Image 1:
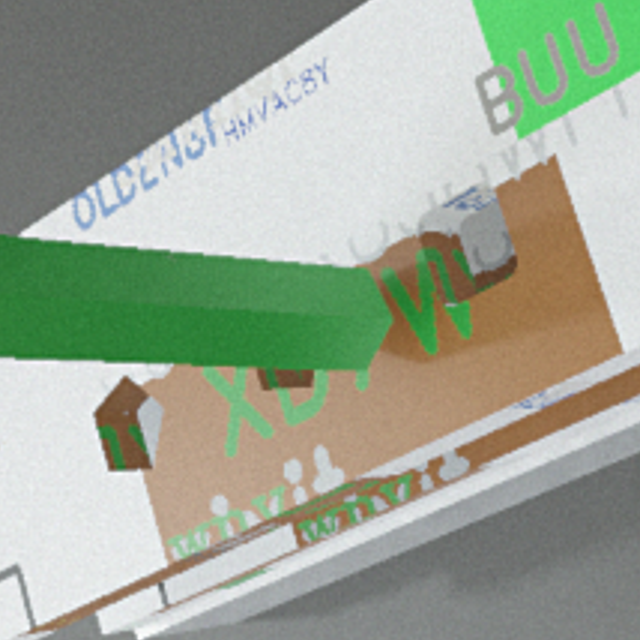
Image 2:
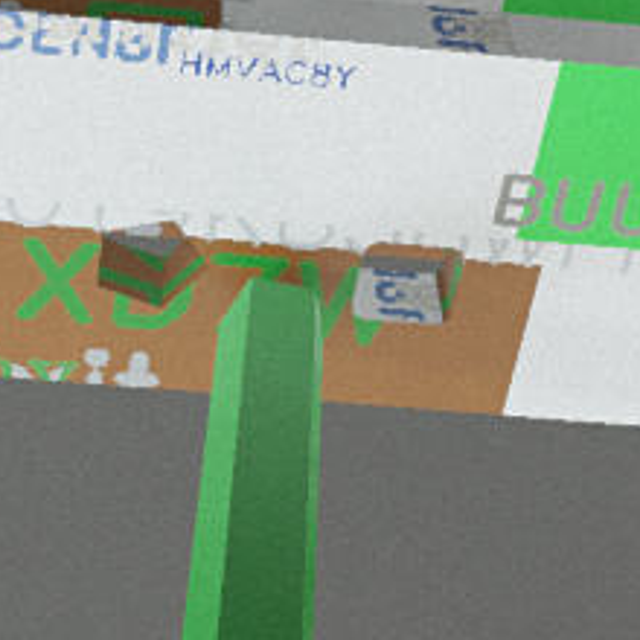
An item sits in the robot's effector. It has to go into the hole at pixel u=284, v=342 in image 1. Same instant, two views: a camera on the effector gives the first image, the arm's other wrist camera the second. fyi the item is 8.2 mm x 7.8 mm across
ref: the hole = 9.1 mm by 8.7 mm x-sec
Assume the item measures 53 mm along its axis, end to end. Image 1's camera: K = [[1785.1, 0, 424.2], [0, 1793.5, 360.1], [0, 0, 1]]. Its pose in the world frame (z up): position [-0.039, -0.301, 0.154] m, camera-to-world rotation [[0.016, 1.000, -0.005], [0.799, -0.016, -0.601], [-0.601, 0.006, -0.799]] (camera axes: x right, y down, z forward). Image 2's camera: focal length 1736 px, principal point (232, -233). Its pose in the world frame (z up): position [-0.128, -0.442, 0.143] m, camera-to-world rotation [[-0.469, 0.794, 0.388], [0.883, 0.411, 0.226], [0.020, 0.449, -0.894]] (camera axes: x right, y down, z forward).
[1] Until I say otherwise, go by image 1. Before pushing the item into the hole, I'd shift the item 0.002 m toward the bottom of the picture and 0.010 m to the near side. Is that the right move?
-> Not yet. That move goes the wrong way. Tilt the item's tail end 7 degrees to the near side, pivoting on its tip. Roll it 22 degrees counterclockwise, as seen from its tail end. Shift the item 0.002 m toward the bottom of the picture and 0.010 m to the far side. Then guide it straight in.
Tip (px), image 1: (356, 320)
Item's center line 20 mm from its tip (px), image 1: (156, 307)
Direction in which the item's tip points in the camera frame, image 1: [0.70, 0.03, 0.72]
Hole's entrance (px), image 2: (149, 262)
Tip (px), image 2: (275, 319)
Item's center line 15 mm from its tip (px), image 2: (264, 462)
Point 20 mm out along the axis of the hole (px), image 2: (142, 470)
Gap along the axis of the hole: 0.003 m
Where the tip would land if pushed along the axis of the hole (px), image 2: (273, 293)
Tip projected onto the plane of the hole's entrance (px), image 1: (377, 320)
